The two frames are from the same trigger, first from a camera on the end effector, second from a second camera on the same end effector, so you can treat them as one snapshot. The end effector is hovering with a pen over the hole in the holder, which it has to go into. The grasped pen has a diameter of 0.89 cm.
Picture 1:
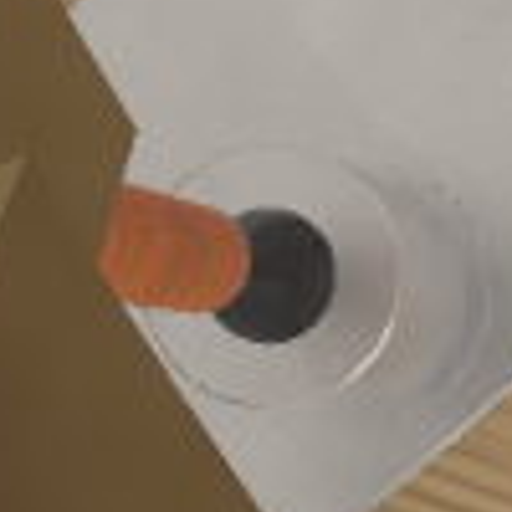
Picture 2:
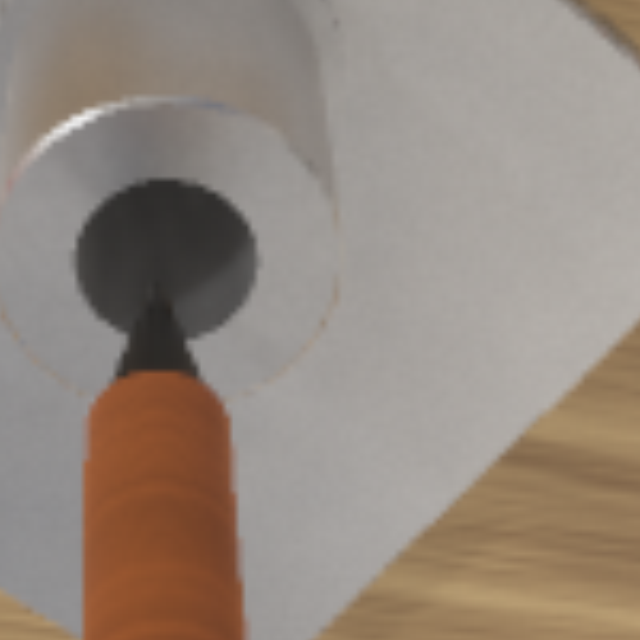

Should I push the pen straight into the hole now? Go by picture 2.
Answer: Yes. It's lined up and straight, so guide it straight in.
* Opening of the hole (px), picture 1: (267, 275)
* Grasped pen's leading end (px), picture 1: (264, 273)
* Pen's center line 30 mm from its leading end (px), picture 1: (136, 246)
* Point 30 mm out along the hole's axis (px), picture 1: (143, 249)
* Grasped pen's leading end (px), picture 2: (156, 287)
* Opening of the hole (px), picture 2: (166, 262)
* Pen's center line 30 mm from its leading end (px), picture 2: (161, 558)
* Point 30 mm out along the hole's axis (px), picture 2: (171, 524)
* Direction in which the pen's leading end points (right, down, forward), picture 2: [-0.28, -0.49, 0.83]
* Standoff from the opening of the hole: 3.1 mm
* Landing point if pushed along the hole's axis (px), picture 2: (156, 264)
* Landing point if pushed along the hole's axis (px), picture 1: (275, 275)
